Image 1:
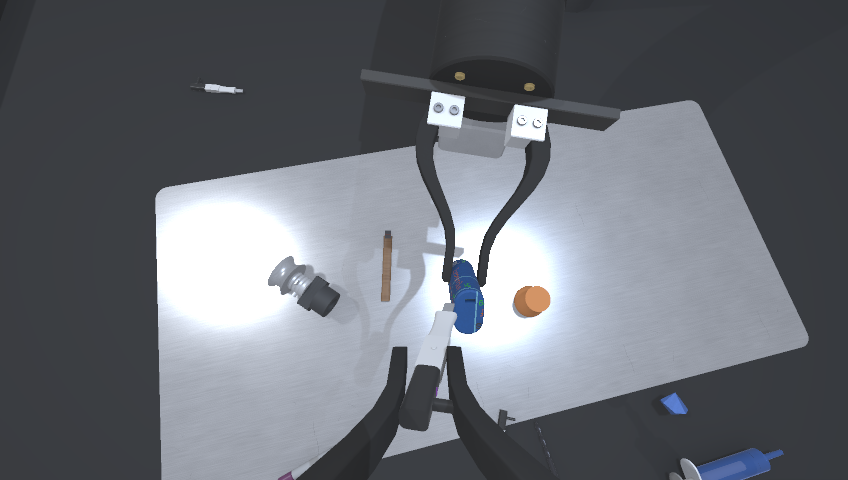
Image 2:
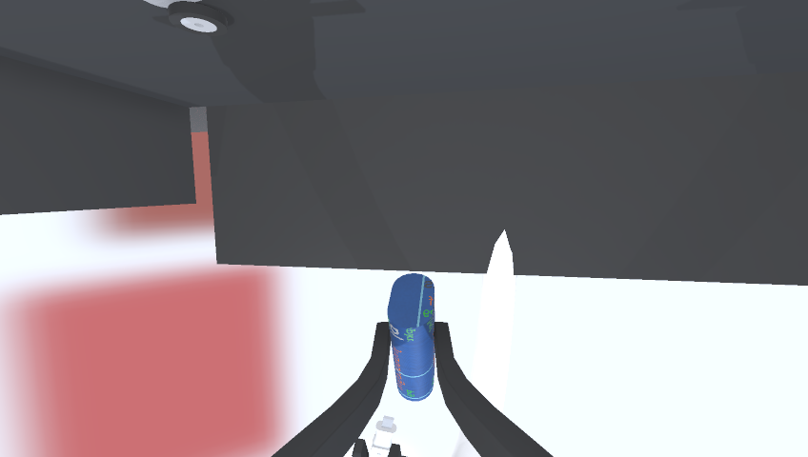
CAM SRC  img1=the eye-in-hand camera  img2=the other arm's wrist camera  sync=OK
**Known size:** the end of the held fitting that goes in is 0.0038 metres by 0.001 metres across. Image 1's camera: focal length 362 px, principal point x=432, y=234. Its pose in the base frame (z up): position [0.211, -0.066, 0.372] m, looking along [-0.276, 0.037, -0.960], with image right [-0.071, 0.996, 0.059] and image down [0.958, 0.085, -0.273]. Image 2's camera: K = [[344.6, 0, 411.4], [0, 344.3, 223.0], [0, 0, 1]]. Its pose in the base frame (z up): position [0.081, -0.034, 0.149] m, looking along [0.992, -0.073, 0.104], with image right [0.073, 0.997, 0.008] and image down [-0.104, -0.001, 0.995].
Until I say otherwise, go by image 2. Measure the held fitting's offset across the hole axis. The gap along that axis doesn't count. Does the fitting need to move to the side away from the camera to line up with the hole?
Yes
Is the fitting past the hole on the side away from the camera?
No
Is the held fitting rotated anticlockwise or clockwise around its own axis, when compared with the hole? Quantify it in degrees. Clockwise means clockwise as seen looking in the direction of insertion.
Anticlockwise, 1.7 degrees
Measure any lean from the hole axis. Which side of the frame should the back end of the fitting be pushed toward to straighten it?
Right
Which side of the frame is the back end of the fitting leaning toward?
Left
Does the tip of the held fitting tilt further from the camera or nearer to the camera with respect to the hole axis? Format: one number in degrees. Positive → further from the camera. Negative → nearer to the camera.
-5.3
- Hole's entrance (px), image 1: x=470, y=300
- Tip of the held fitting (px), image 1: x=449, y=304
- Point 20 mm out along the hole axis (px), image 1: x=476, y=324
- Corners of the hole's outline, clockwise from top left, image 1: x=465, y=298, x=475, y=299, x=475, y=302, x=465, y=302
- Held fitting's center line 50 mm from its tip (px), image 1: x=420, y=396
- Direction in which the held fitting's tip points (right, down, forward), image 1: [0.19, -0.28, 0.94]
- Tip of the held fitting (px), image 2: x=388, y=417
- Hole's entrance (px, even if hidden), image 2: x=415, y=389
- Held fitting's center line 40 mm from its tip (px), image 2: x=378, y=453
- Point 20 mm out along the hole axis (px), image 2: x=417, y=415
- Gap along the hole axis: 13.4 mm
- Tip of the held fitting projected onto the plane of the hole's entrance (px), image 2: x=385, y=399
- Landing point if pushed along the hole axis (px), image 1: x=447, y=289
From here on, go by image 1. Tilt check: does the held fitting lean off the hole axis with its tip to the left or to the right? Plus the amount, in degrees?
Right, 11.9 degrees
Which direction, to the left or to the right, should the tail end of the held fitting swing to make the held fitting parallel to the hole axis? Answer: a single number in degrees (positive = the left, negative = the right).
-11.9
